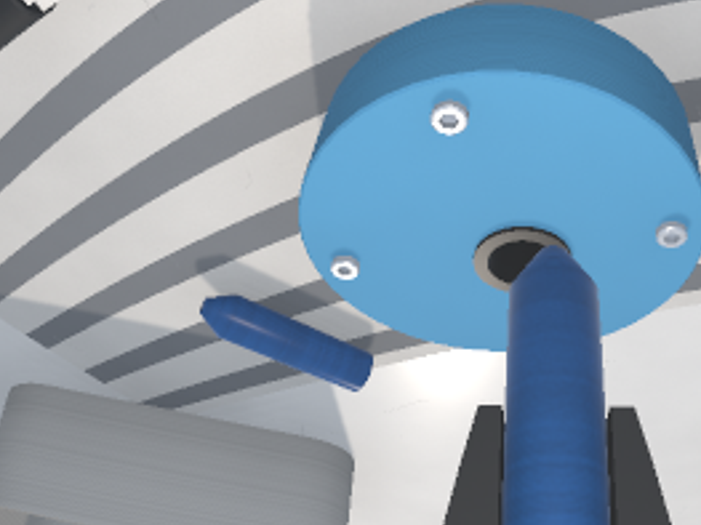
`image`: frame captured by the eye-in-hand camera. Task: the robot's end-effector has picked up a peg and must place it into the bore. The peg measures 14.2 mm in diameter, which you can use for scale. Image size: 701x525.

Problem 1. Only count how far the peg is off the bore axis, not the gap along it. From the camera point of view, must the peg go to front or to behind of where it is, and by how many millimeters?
To behind, 23.3 mm
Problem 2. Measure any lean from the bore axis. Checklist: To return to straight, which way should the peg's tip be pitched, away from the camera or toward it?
The tip should be pitched 2° toward the camera.
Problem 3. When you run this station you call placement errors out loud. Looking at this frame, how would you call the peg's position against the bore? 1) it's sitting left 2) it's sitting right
2
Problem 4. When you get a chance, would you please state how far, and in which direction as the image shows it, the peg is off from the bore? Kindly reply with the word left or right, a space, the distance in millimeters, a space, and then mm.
right 5.7 mm
